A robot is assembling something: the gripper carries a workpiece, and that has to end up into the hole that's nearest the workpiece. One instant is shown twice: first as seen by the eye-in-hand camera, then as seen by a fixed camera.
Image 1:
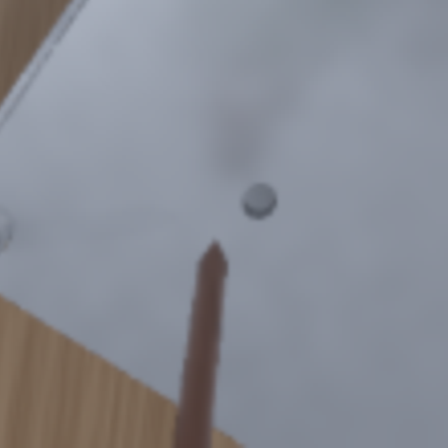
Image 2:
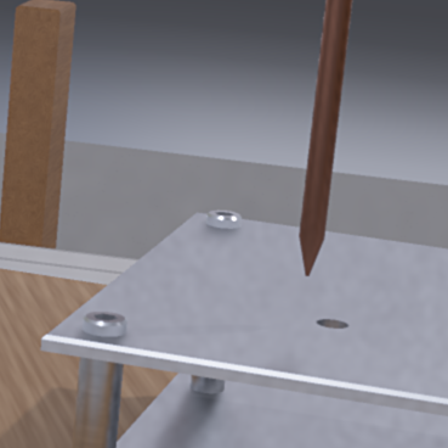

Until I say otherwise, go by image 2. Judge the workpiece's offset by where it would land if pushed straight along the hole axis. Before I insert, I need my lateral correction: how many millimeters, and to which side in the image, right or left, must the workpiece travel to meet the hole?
4 mm, right
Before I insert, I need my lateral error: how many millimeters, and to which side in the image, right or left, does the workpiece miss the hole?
4 mm, left
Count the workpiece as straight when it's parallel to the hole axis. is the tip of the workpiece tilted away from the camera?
no
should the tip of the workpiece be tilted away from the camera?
yes
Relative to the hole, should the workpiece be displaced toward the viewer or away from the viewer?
Away from the viewer
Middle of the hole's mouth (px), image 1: (259, 201)
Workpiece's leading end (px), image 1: (215, 241)
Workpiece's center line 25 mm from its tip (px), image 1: (195, 412)
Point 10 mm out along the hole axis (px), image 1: (251, 262)
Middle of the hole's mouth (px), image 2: (332, 323)
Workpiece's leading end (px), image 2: (307, 276)
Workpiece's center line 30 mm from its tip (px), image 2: (337, 18)
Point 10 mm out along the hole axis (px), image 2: (341, 241)
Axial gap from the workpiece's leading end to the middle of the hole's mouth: 0.006 m
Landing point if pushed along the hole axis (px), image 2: (301, 325)
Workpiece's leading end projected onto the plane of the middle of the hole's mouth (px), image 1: (221, 206)
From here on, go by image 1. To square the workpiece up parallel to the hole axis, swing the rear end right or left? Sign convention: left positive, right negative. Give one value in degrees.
2
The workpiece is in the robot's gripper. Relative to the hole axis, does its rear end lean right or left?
Right
